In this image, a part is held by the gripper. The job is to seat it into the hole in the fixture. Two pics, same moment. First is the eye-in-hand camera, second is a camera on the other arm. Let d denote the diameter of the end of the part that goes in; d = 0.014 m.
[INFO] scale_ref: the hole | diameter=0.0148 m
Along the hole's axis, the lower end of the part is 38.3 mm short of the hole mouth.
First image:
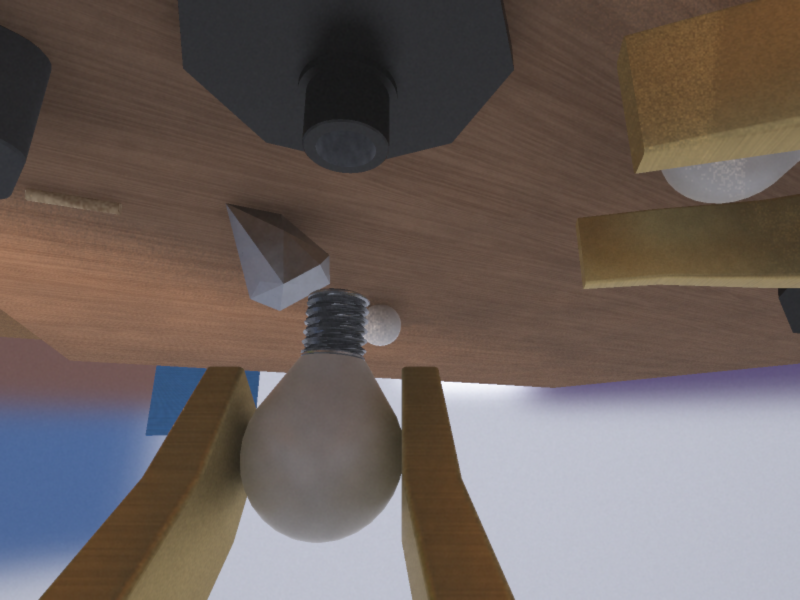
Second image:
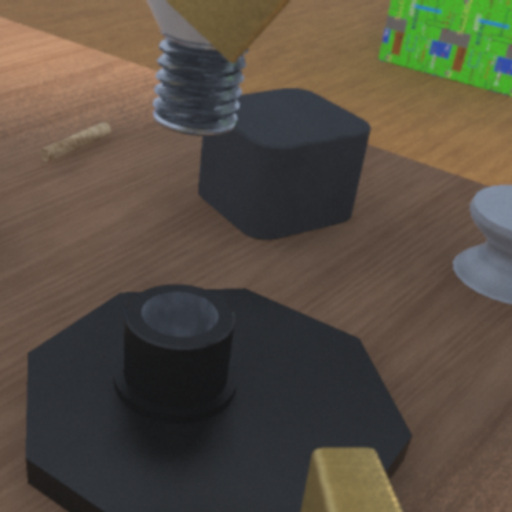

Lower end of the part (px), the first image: (339, 298)
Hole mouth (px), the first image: (346, 149)
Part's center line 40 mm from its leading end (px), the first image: (320, 494)
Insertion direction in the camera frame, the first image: [0.00, -0.96, 0.28]
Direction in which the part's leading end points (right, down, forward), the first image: [0.04, -0.94, 0.33]
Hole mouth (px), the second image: (179, 313)
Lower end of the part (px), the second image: (193, 121)
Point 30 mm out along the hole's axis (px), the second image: (190, 169)
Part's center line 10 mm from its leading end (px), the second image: (202, 58)
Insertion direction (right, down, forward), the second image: [-0.03, 0.80, 0.61]
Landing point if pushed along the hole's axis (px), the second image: (179, 312)
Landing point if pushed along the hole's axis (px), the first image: (345, 150)

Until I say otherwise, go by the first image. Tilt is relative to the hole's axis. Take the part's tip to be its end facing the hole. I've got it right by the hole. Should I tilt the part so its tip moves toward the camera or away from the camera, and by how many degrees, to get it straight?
Tip toward the camera, 2°

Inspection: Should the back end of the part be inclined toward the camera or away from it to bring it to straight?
The back end should be inclined 2° away from the camera.

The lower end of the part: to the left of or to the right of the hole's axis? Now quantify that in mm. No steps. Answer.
0 mm
